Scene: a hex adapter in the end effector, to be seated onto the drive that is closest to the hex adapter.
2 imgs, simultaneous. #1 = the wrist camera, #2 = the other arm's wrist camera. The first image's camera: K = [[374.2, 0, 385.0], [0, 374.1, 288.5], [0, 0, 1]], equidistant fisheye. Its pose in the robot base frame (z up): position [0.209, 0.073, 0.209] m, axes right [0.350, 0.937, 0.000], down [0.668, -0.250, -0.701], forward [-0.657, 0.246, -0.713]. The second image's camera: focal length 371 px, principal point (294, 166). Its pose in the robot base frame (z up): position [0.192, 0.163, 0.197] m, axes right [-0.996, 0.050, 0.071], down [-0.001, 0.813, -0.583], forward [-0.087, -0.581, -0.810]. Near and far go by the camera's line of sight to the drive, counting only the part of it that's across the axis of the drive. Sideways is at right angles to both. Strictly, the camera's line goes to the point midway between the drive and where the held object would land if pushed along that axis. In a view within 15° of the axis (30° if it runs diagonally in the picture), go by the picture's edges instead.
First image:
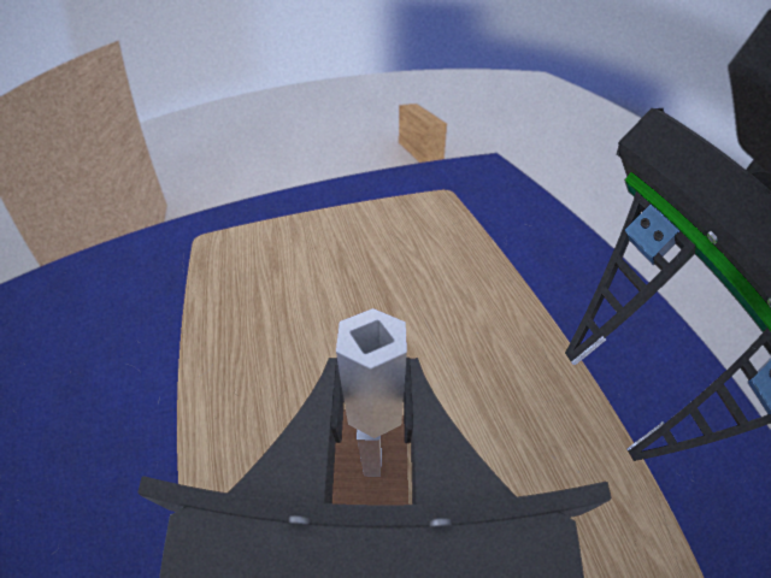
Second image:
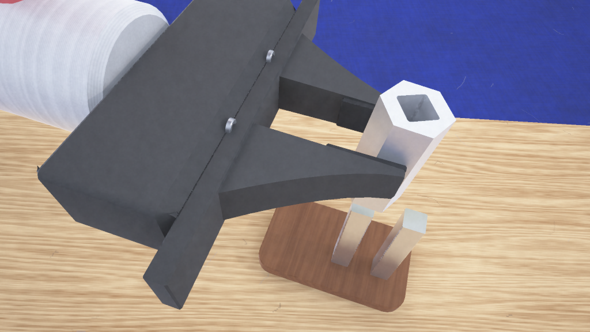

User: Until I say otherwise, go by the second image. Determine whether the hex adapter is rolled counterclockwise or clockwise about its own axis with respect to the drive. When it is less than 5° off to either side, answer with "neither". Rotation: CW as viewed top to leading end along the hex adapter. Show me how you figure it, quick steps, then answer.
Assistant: Across its leading end, its midline runs from (347, 190) to (394, 184)
Matched to the drive, that would run from (347, 178) to (396, 195)
So it's rolled about 30° counterclockwise
Answer: Counterclockwise
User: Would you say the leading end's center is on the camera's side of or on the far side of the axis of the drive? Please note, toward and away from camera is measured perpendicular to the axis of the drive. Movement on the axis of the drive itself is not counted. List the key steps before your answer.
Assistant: The second image: leading end at (371, 187), drive at (364, 204)
The first image: leading end at (375, 412), drive at (368, 429)
Let g be the gap along the axis, d the offset away from the second image's camera, and s the offset to the right in the second image
s ≈ -0.2 mm
In the second image it looks 7.2 mm out along the axis: 0.54 g + 0.84 d = 7.2
In the first image it looks 3.0 mm across the axis (right is positive): -0.96 d + 0.26 s = 3.0
Solving: g = 18.3 mm, d = -3.2 mm
Answer: Camera's side
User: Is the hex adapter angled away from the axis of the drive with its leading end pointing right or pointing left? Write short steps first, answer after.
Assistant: Leading end at (371, 187)
30 mm back along its center line: (400, 137)
If it were straight, that would be at (394, 135)
The difference has a component of 6.3 px right
At about 3.31 px/mm, that's 6.3 / 3.31 = 1.9 mm
Its top leans asin(1.9 / 30) = 4° that way, so its leading end points left
Answer: Left
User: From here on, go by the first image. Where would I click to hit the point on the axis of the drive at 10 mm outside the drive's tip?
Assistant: (367, 419)
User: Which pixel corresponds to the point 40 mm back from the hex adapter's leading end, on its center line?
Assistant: (372, 343)
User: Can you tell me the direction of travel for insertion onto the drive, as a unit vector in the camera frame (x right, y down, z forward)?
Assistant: [0.00, 0.70, 0.71]
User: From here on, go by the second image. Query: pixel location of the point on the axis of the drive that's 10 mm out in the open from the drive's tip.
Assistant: (369, 192)
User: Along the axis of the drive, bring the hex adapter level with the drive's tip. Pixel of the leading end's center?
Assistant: (361, 210)
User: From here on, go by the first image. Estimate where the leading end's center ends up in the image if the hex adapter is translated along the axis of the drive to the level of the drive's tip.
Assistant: (376, 430)
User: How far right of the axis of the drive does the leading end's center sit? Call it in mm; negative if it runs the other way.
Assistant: 3.1
